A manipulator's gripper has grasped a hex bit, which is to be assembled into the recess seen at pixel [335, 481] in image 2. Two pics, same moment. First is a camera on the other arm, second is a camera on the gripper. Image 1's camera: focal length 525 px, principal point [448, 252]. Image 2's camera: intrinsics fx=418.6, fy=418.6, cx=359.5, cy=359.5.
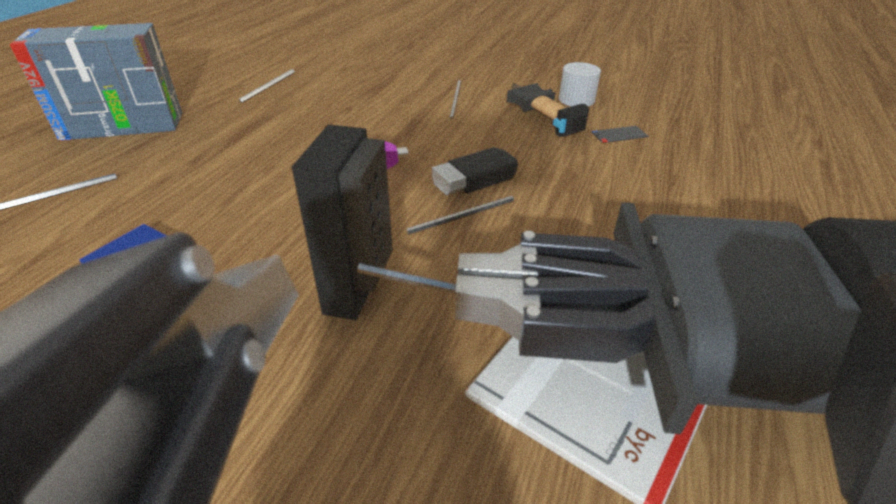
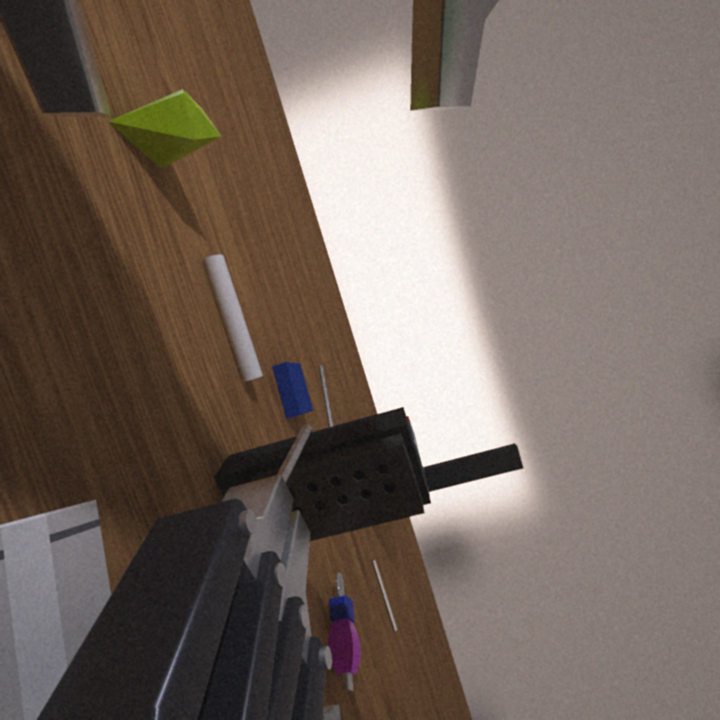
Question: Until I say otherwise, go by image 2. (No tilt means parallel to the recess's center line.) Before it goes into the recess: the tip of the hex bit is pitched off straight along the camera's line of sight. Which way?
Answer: Toward the lens
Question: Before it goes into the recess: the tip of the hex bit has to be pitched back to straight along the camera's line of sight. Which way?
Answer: Away from the lens
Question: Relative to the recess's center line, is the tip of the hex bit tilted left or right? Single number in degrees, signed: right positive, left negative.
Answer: 6.5
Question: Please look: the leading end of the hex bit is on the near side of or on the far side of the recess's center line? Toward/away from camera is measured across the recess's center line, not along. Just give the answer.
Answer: Near side
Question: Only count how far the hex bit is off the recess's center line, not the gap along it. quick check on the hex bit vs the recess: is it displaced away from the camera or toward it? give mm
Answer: toward the camera, 20 mm
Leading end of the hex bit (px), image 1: [358, 267]
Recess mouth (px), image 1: [373, 226]
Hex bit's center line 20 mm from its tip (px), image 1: [408, 278]
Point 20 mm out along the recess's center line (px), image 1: [418, 232]
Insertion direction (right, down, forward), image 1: [-0.98, -0.14, 0.15]
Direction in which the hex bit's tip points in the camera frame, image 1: [-0.97, -0.22, -0.07]
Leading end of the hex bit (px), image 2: [307, 428]
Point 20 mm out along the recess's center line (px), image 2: [329, 516]
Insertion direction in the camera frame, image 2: [0.04, -0.29, 0.96]
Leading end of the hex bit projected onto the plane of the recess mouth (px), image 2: [308, 425]
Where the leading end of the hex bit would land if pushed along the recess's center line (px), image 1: [353, 266]
